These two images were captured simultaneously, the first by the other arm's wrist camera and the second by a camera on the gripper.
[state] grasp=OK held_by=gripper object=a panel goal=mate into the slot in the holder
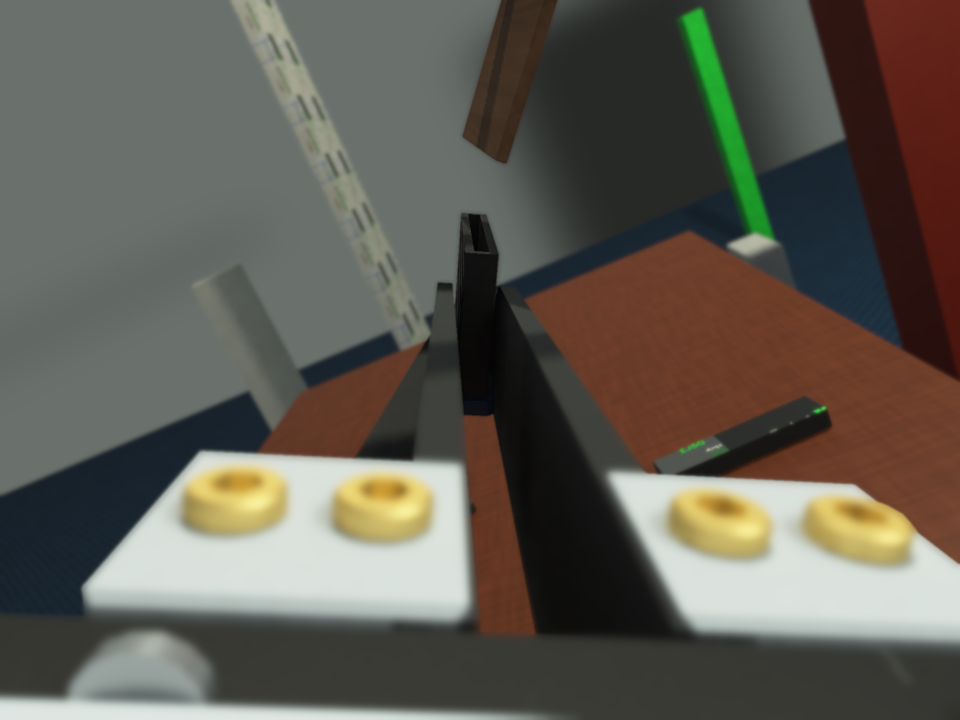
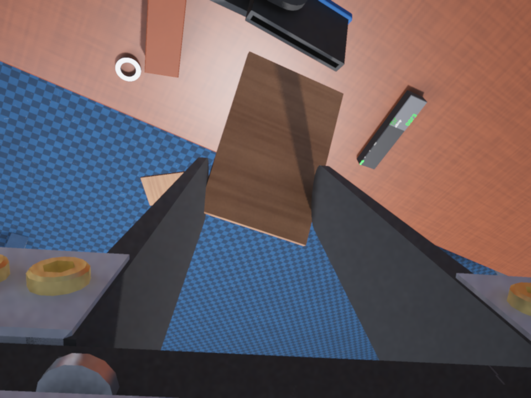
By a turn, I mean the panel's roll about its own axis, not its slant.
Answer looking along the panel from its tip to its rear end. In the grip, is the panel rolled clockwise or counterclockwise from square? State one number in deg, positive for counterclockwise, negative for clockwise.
15
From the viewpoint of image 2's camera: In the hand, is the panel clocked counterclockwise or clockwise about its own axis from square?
clockwise
